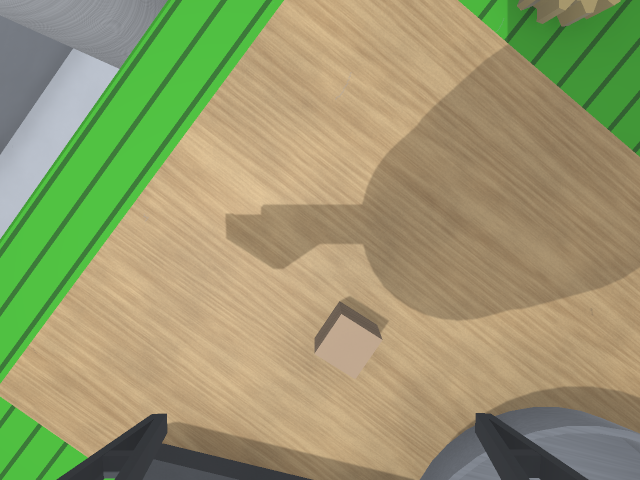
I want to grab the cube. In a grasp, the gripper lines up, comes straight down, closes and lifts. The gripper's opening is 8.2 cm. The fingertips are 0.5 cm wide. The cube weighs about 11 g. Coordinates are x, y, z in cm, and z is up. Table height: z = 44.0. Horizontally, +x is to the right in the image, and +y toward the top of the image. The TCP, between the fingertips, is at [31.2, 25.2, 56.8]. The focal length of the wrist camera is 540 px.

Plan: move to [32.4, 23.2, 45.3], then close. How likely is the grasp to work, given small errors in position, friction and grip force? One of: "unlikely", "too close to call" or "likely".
likely

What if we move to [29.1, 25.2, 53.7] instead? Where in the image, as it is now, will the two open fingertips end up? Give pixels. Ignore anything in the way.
[127, 375] and [380, 375]

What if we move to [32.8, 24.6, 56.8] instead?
[225, 444] and [531, 443]

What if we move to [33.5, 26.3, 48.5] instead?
[276, 301] and [473, 301]

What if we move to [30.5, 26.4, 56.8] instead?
[136, 378] and [448, 378]

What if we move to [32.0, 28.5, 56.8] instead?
[190, 302] and [509, 302]

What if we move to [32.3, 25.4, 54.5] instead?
[222, 379] and [487, 378]

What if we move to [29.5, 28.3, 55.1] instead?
[119, 293] and [403, 293]

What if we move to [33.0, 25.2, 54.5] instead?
[244, 385] and [509, 384]
